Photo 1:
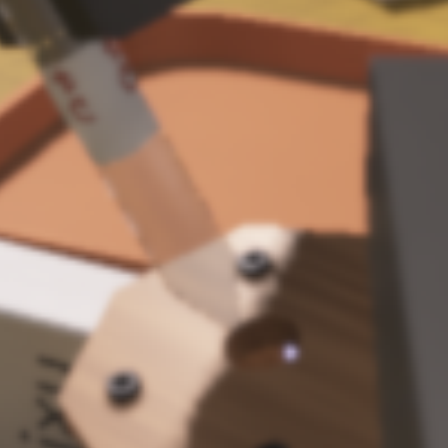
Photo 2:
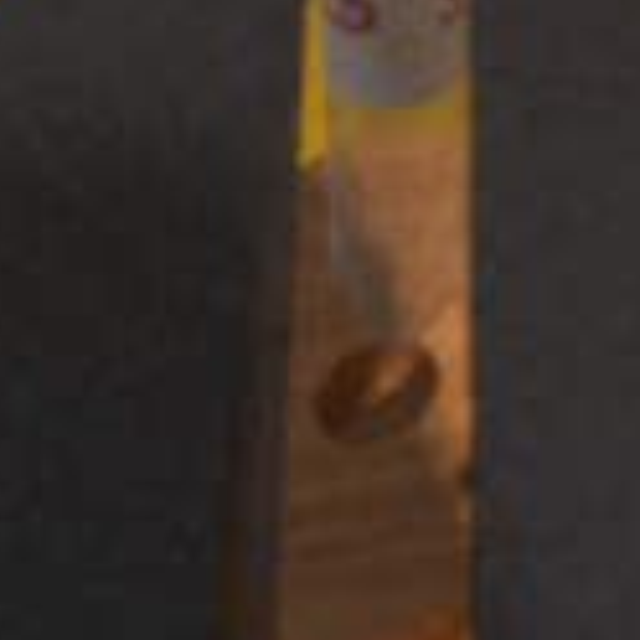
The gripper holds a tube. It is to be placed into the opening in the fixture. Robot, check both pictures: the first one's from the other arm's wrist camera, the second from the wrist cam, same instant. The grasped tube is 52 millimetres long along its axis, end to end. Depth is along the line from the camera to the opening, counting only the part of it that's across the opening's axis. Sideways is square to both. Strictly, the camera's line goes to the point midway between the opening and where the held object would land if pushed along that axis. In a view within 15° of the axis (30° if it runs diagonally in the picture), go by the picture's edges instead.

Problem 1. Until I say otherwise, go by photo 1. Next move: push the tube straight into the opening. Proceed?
No. Swing the tube's rear end 13.6 degrees right and 14.3 degrees to the near side, pivoting on its tip. Move the tube 2.6 mm right and 1.3 mm to the near side. Then guide it straight in.
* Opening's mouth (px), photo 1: [261, 342]
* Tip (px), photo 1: [232, 324]
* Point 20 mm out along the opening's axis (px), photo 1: [226, 210]
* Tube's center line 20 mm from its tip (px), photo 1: [150, 184]
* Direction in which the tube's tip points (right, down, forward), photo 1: [0.45, 0.80, 0.39]
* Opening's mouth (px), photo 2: [376, 391]
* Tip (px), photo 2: [400, 347]
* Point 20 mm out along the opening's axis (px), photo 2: [262, 199]
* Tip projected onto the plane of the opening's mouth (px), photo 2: [413, 370]
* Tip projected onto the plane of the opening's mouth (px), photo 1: [237, 340]
